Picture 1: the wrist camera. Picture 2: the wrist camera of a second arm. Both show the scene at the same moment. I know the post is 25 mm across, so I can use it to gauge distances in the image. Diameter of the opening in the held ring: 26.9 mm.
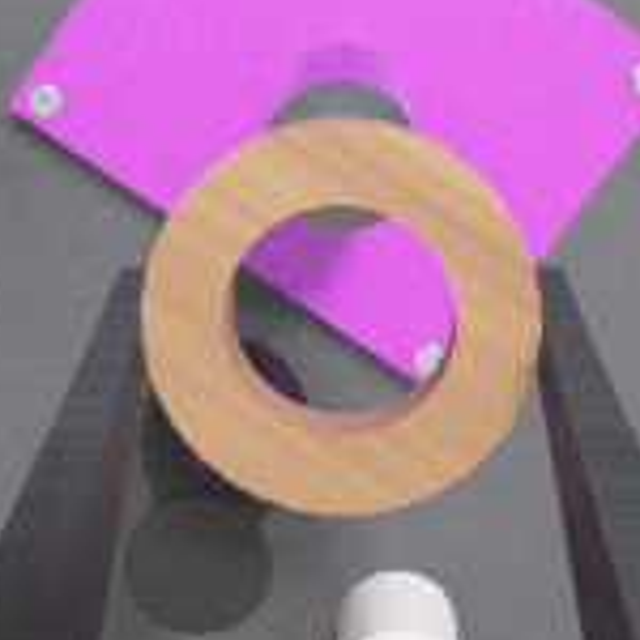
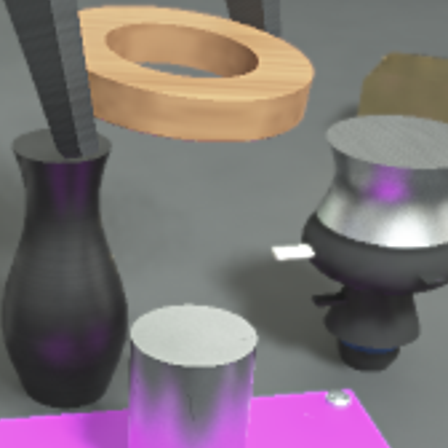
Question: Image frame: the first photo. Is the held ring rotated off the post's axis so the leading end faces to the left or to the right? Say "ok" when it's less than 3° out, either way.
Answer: ok
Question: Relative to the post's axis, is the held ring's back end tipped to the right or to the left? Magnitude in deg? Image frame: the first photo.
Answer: 2° left
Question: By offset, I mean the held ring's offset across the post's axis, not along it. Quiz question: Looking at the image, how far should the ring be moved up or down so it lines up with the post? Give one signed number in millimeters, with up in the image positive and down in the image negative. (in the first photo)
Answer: +7.2 mm
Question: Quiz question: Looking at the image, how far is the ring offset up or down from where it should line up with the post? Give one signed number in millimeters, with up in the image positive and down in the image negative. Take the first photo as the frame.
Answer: -7.2 mm
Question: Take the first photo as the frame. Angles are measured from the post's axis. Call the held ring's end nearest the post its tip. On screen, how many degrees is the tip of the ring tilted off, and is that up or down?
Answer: 6°, down
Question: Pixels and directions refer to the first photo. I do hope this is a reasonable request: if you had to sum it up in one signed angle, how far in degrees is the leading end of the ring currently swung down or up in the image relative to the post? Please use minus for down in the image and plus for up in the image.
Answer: -6°
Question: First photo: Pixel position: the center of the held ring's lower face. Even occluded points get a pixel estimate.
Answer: [342, 305]
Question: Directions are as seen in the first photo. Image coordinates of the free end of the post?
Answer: [340, 157]
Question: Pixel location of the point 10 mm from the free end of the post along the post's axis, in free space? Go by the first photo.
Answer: [340, 172]
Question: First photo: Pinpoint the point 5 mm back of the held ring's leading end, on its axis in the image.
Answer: [340, 316]
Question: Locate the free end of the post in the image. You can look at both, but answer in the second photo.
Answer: [193, 334]
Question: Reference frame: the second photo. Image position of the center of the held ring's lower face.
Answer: [176, 89]
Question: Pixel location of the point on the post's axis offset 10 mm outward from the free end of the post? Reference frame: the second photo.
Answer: [196, 287]
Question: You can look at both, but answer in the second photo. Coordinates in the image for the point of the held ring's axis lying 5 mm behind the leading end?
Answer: [180, 60]
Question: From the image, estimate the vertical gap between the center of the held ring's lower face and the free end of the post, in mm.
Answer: 45.5
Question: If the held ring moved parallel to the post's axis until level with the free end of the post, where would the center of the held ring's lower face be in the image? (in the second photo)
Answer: [165, 322]
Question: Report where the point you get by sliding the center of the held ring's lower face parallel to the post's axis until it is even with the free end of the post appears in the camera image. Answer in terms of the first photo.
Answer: [342, 201]
